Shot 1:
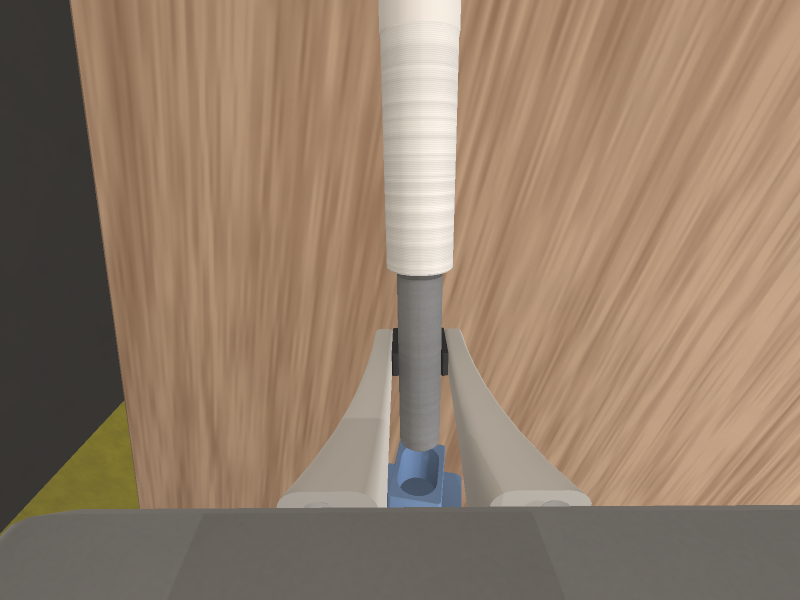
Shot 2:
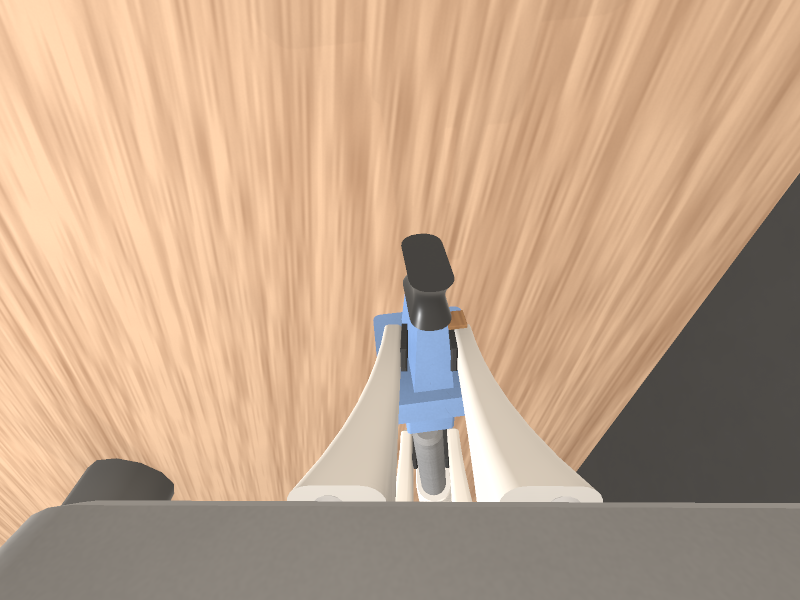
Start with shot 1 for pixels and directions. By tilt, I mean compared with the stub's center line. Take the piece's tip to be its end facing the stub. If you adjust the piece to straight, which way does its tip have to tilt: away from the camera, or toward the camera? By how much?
Away from the camera, 2 degrees
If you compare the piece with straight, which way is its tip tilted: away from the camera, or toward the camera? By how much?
Toward the camera, 2 degrees
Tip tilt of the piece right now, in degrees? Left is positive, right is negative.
-4°
